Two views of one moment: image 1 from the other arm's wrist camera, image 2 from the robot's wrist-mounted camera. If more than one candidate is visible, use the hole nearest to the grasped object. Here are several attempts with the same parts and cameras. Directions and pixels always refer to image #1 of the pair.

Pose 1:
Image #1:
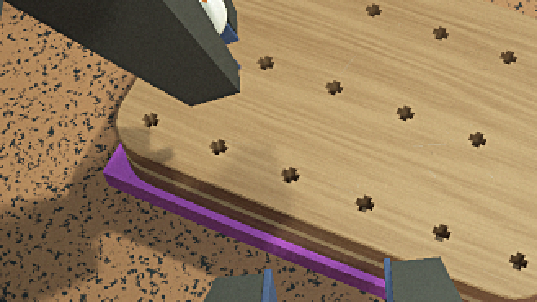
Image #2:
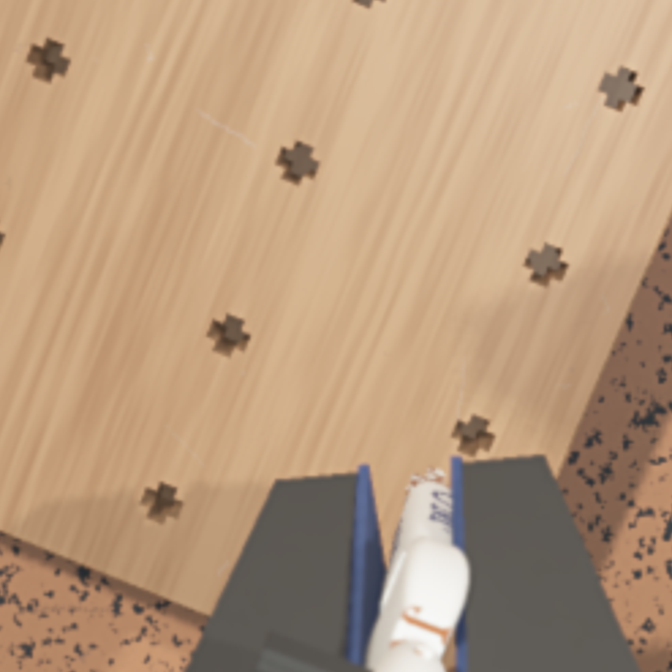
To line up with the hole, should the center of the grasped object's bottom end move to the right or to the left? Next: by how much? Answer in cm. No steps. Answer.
0.1 cm left

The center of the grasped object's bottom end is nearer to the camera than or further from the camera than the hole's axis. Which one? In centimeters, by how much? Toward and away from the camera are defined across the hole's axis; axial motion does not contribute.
0.4 cm further

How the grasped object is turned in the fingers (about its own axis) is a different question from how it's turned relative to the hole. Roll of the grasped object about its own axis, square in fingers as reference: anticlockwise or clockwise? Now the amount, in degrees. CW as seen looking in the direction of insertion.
27.3° clockwise

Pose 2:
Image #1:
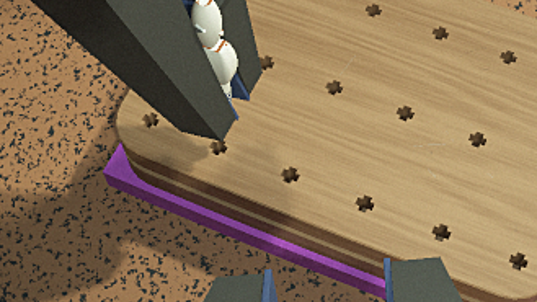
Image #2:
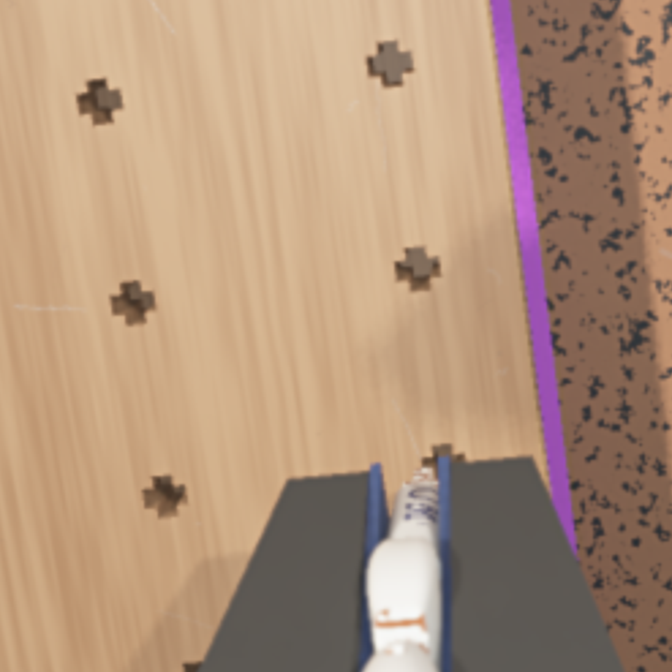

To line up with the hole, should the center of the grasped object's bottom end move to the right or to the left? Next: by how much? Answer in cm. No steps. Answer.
0.1 cm left

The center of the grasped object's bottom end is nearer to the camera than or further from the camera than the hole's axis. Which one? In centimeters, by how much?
0.1 cm further

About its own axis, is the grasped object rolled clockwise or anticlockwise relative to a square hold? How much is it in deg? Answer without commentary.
0.0°

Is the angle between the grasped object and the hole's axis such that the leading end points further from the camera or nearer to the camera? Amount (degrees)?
1.9° further

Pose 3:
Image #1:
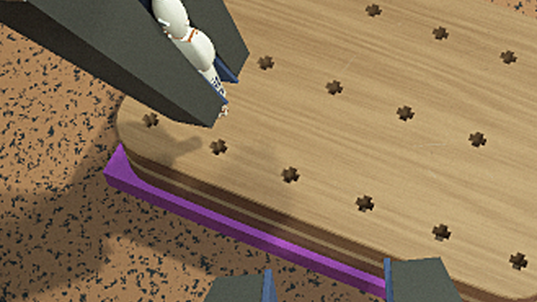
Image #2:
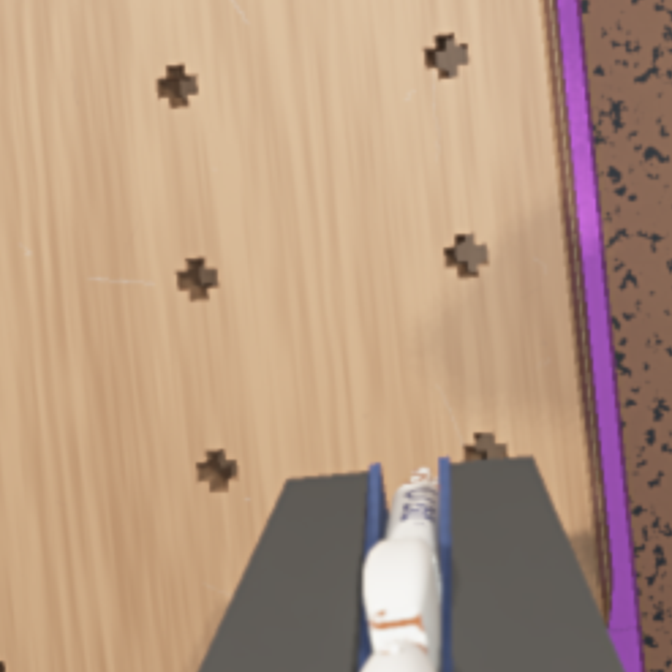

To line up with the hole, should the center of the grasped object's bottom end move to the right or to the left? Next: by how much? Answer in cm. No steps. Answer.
0.2 cm left

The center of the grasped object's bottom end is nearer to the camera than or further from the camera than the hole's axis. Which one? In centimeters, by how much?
0.4 cm further

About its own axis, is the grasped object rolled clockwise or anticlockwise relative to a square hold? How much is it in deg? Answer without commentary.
3.2° anticlockwise

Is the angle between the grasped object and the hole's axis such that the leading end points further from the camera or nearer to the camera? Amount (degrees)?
3.4° further
